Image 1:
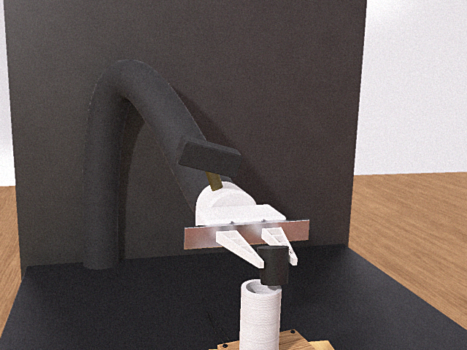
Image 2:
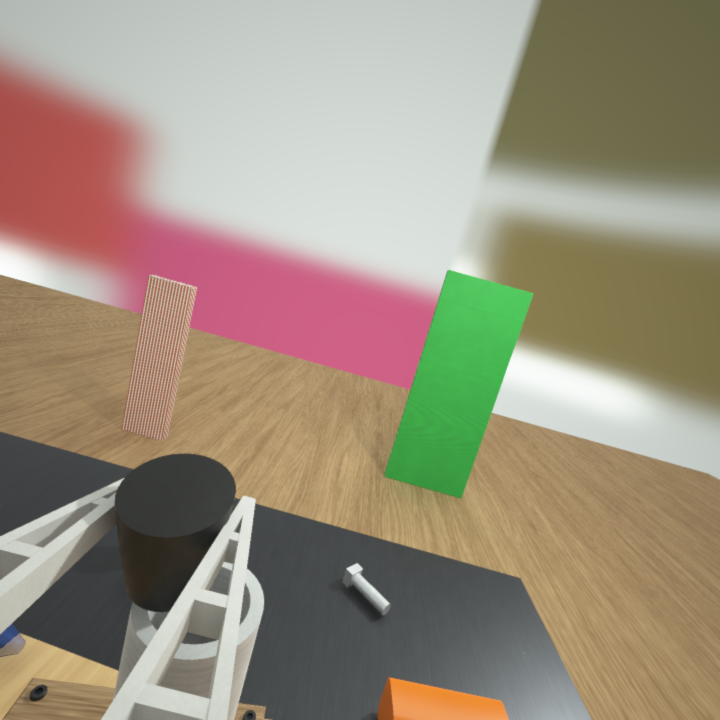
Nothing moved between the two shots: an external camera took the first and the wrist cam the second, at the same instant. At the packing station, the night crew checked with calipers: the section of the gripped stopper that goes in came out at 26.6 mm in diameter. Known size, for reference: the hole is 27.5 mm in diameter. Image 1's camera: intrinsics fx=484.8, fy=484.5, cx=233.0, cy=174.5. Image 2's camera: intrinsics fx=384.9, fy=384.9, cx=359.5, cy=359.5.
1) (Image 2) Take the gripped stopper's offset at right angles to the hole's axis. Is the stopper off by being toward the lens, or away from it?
Away from the lens, 6.0 mm.

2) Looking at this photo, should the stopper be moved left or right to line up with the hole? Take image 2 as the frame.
It should be moved right.

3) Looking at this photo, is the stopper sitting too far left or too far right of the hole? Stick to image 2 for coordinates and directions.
It's sitting too far left.

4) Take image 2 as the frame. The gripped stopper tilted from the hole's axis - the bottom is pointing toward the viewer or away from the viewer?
away

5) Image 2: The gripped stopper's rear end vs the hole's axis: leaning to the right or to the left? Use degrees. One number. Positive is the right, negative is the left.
-4

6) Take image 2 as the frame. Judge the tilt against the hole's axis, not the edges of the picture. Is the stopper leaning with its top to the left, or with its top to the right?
Top to the left
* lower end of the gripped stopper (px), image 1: (274, 283)
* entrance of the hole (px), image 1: (261, 287)
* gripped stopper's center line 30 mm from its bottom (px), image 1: (272, 248)
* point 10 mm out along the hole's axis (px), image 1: (261, 276)
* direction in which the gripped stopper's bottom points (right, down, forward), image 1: [0.04, 1.00, -0.05]
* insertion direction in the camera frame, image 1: [-0.03, 0.98, 0.20]
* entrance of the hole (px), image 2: (201, 599)
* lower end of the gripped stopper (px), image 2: (173, 569)
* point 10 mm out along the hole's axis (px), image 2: (208, 569)
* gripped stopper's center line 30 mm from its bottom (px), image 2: (178, 495)
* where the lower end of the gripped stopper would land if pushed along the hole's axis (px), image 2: (170, 582)
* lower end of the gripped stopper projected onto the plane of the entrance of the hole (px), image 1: (274, 287)
